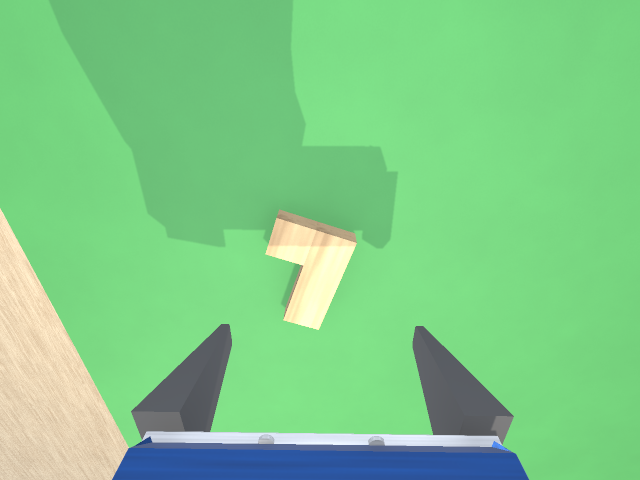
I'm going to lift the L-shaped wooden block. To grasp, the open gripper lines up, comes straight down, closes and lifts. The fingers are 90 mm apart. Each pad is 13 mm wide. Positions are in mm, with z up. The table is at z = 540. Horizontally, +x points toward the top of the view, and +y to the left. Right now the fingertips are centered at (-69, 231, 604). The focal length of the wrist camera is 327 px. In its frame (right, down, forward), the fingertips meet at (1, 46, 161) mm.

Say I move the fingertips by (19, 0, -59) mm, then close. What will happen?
It's held firmly, and lifts cleanly.

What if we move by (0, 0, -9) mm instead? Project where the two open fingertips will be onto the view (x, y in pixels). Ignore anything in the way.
(235, 320) and (409, 322)

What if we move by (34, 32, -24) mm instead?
(173, 250) and (348, 251)

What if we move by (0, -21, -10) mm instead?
(276, 319) and (449, 321)

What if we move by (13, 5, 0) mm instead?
(218, 312) and (407, 314)
